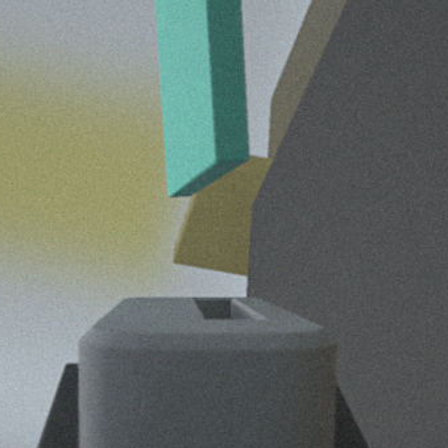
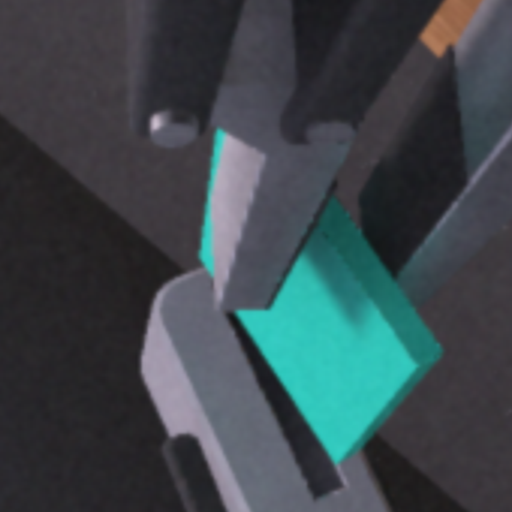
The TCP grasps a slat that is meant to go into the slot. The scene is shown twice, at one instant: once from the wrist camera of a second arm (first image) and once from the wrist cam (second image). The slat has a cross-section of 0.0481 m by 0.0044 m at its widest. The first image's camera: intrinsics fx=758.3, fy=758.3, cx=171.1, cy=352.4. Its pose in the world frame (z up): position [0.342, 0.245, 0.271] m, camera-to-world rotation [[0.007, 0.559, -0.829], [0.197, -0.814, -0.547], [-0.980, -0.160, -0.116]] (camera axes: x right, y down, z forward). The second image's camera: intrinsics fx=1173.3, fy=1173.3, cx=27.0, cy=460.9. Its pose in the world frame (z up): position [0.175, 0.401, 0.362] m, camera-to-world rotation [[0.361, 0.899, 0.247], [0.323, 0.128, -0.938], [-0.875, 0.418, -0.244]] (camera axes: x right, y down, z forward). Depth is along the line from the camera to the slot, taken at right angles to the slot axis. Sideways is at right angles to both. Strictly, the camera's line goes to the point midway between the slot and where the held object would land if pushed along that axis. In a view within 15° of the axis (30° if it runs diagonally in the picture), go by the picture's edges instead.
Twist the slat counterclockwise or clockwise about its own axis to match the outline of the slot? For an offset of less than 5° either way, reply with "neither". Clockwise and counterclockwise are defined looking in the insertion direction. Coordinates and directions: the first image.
Clockwise

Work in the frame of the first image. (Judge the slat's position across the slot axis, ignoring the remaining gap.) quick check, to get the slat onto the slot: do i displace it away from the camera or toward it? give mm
toward the camera, 1.2 mm

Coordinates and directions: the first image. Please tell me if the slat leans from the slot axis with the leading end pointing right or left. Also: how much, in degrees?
Right, 4°

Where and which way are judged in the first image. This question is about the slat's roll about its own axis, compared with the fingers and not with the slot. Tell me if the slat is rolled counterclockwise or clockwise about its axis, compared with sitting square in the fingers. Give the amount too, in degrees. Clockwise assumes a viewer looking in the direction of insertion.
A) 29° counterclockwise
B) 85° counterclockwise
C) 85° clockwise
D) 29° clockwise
A

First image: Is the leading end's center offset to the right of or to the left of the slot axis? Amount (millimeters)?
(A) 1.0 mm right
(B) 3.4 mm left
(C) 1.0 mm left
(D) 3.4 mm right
B

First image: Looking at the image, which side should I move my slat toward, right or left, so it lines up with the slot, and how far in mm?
Right, 3.4 mm
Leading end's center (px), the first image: (200, 182)
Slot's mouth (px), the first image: (221, 305)
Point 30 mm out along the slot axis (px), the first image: (223, 107)
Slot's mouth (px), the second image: (277, 382)
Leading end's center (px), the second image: (276, 353)
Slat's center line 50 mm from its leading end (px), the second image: (313, 256)
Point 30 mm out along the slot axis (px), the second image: (306, 334)
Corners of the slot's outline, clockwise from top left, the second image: (212, 282), (240, 270), (345, 486), (315, 498)
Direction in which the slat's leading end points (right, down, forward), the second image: [0.10, 0.20, 0.98]
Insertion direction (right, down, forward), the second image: [0.03, 0.22, 0.97]
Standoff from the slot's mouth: 19.0 mm
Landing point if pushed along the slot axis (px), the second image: (260, 382)
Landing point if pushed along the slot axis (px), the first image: (200, 305)

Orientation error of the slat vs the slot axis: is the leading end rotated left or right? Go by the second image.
Right

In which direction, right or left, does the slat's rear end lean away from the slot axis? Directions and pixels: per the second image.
Left

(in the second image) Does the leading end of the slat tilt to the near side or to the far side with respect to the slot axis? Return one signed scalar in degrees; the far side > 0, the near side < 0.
3

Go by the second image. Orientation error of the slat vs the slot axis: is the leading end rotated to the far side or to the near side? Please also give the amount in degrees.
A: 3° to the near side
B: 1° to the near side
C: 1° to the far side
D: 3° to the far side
D

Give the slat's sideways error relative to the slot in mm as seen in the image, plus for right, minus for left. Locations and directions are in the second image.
-3.1 mm
